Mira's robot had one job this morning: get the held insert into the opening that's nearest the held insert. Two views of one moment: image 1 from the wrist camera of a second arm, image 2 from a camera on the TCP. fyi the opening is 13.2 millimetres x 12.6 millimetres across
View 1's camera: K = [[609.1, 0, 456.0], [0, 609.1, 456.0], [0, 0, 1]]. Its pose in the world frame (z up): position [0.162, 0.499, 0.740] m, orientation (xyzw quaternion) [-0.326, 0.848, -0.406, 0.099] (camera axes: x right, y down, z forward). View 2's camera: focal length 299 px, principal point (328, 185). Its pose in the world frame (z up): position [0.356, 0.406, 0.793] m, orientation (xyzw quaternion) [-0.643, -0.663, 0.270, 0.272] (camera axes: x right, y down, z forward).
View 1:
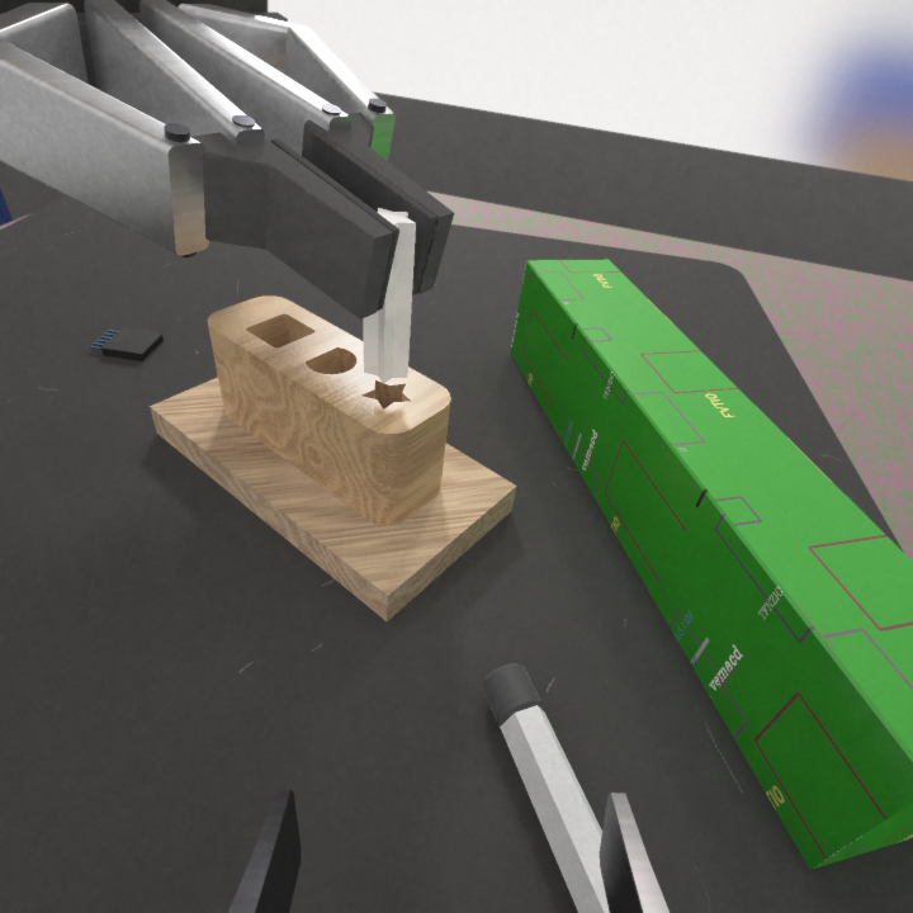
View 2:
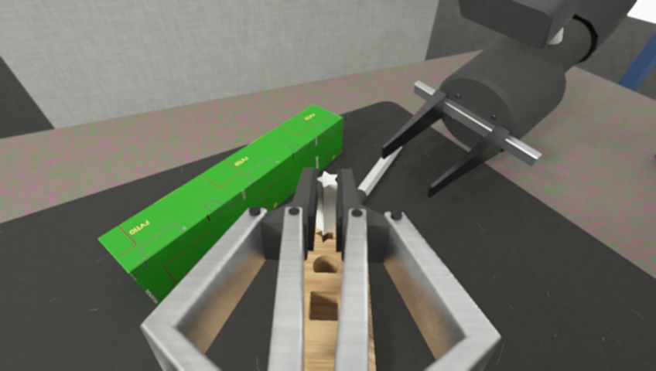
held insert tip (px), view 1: (386, 371)
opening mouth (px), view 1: (387, 393)
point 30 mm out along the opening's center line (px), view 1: (390, 284)
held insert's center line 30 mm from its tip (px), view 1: (389, 255)
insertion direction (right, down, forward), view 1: [-0.10, 0.75, 0.65]
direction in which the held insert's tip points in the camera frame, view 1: [-0.10, 0.75, 0.65]
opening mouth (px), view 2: (326, 233)
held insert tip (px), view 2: (326, 227)
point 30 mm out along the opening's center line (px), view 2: (327, 199)
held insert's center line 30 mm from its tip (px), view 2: (327, 191)
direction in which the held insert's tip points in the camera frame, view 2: [-0.01, 0.71, 0.71]
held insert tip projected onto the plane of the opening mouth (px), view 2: (326, 234)
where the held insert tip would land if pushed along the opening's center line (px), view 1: (386, 392)
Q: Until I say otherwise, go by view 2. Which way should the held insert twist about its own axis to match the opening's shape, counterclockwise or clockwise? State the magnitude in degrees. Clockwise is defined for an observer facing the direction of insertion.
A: 0.0°
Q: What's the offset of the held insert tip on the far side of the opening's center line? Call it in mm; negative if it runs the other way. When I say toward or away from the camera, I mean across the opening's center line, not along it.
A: -0.5
